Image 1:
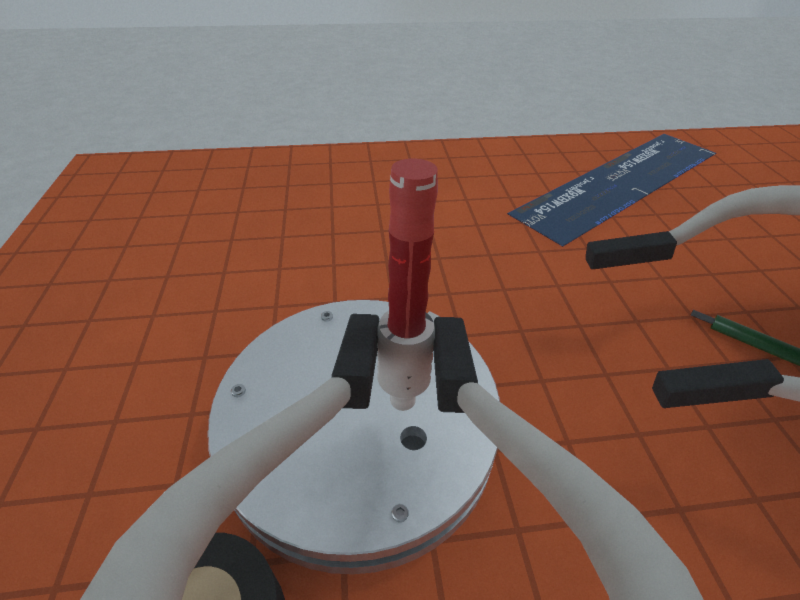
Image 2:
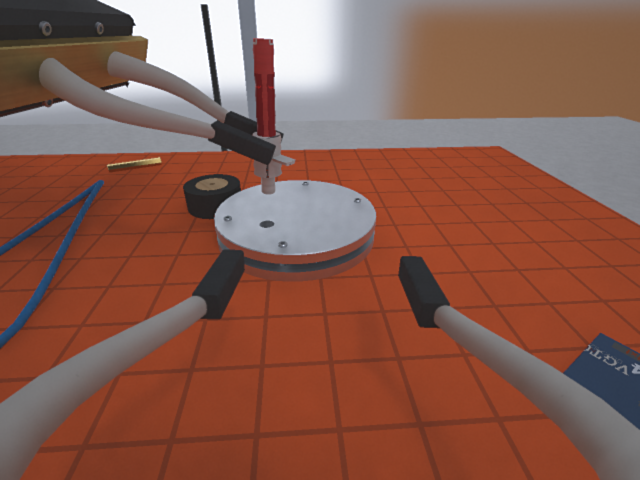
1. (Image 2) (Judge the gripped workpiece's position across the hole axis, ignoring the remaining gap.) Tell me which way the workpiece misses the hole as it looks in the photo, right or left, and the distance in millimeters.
Right, 2.3 millimeters

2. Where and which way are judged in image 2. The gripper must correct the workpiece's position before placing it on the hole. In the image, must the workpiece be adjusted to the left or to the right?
To the left

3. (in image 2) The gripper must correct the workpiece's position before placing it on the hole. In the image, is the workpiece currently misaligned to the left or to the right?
To the right

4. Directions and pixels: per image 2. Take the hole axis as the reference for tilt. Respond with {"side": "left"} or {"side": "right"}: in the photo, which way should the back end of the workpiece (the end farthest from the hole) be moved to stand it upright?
{"side": "left"}

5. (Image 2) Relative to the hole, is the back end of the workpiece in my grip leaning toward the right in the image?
Yes

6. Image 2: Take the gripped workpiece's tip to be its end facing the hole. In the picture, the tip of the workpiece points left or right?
left

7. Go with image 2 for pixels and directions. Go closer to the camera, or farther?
Closer.

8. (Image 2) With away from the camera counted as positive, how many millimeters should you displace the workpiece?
-3.2 mm
